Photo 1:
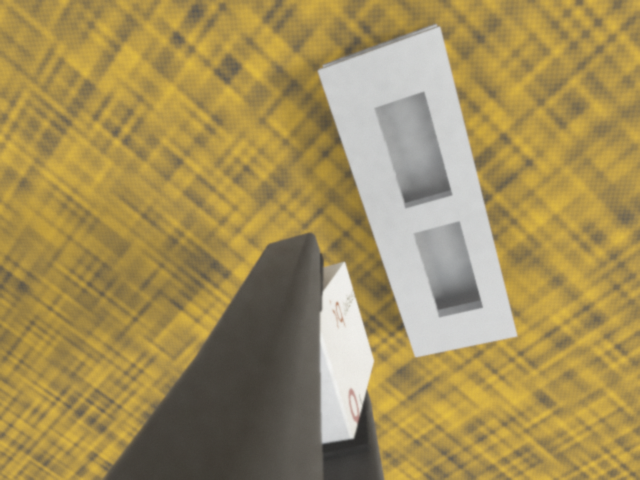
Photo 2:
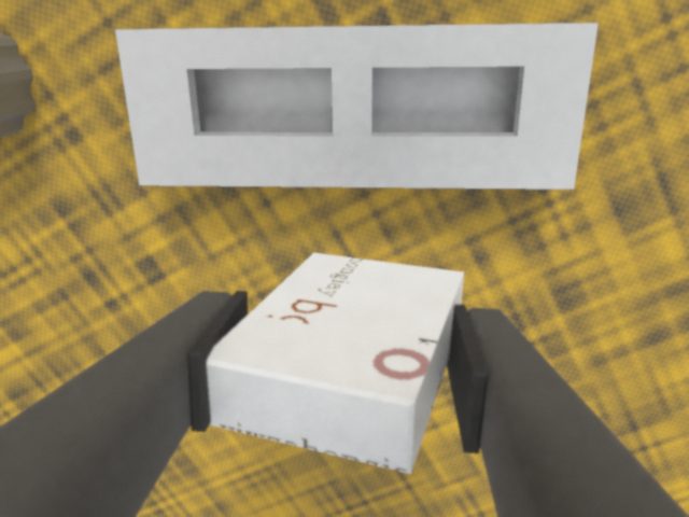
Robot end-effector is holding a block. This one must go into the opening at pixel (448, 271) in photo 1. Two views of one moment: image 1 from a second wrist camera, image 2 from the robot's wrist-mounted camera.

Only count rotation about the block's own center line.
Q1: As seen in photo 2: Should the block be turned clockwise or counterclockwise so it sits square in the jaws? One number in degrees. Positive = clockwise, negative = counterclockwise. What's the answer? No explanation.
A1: +2
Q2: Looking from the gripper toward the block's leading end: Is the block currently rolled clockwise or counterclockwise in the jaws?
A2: Counterclockwise
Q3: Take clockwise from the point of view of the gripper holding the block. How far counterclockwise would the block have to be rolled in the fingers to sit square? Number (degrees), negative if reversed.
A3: -2
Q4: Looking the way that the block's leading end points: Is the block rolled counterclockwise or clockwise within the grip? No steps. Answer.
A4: Counterclockwise
